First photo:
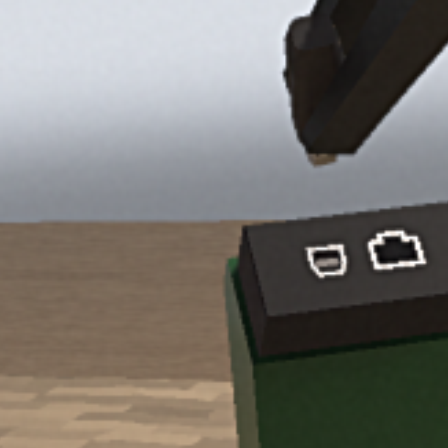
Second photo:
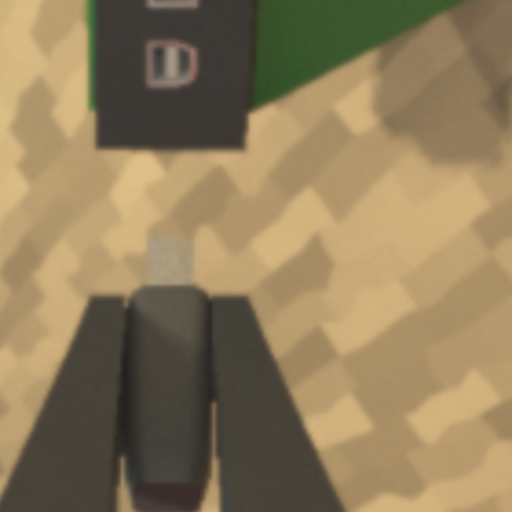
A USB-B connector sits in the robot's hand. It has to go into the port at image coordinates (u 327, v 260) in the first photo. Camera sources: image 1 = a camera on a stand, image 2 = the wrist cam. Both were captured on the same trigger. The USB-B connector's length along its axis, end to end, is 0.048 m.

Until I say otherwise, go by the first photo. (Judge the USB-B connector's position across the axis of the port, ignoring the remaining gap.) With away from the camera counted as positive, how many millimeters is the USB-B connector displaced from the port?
-3.1 mm
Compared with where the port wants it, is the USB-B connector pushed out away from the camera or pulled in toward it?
Pulled in
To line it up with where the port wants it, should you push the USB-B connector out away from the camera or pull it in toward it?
Push out
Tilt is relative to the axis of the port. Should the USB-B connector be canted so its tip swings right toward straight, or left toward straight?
Left
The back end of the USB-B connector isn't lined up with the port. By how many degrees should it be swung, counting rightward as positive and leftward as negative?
+9.4°
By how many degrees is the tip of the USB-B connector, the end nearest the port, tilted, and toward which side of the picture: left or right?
9.4° to the right
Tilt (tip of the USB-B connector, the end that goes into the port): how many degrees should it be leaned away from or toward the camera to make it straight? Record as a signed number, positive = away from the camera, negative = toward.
-3.3°
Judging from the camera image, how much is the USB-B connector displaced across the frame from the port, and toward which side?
7.4 mm toward the left
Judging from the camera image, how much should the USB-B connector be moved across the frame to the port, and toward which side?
7.4 mm toward the right
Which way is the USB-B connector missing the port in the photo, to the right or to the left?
It's missing it to the left.
